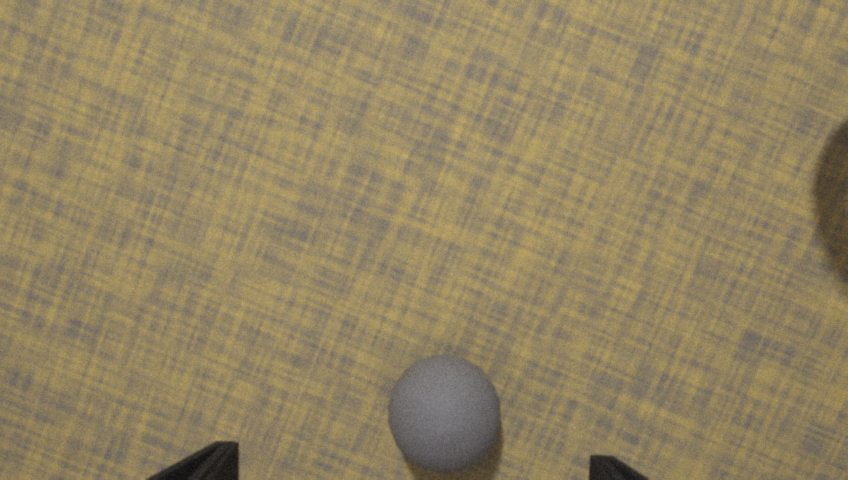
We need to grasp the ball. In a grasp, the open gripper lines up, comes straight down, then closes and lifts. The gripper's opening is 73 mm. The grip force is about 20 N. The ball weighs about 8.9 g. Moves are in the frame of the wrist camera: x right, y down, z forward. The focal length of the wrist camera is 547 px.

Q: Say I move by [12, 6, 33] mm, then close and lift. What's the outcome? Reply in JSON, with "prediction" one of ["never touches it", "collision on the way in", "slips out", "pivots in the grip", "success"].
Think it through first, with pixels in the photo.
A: Open fingertips: [326, 432] and [597, 442]
Their height above the table: 17 mm
Way in: clear.
The fingers overlap it by 14 mm from their tips.
Width at the pads: 29 mm
Once gripped, the pads press on it about 15° from head-on.
Weight: about 8.9 g
Center of mass: [444, 412], 6 mm horizontally from the middle of where it's gripped
The pads can hold that.
Answer: {"prediction": "success"}

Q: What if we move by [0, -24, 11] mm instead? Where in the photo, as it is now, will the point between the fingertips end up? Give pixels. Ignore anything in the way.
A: [414, 341]
